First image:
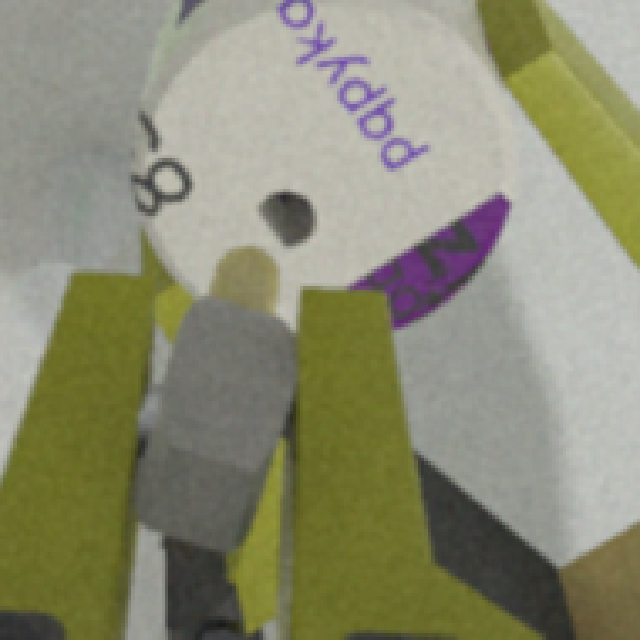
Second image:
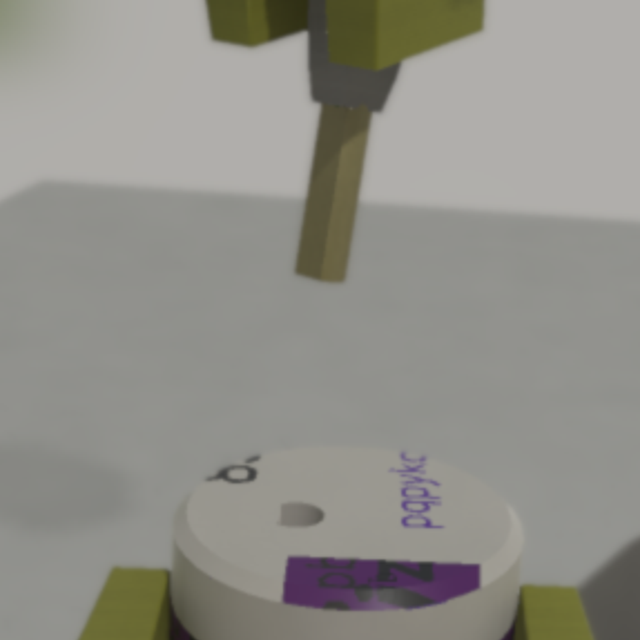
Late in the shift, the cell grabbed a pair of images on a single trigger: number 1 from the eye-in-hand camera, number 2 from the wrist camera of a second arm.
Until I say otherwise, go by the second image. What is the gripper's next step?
Tilt the held component's tail end 6 deg left and 10 deg closer to the camera, pivoting on its tip. Roll it 39 deg clockwise, as seen from its tail end. Shift the held component 1.0 mm left and 5.5 mm closer to the camera. Then slide it straight in.
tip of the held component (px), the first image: (247, 277)
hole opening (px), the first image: (285, 219)
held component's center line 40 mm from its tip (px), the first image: (207, 466)
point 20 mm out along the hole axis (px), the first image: (280, 332)
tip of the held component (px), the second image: (318, 278)
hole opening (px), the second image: (296, 514)
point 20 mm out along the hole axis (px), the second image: (306, 306)
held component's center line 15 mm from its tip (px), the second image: (344, 116)
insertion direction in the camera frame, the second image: [-0.08, 0.97, 0.25]
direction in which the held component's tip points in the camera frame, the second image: [-0.17, 0.98, 0.07]
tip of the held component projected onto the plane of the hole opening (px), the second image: (308, 489)
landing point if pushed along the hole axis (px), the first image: (256, 164)
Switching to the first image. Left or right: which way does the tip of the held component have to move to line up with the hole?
right
